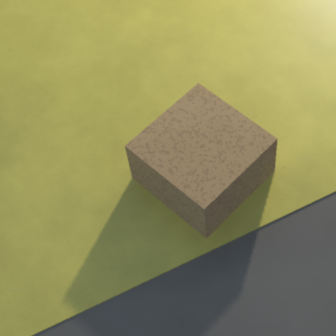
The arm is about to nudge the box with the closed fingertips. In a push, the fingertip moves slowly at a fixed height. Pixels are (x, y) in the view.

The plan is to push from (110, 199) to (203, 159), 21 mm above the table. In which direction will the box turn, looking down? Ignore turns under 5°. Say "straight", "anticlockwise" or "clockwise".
straight
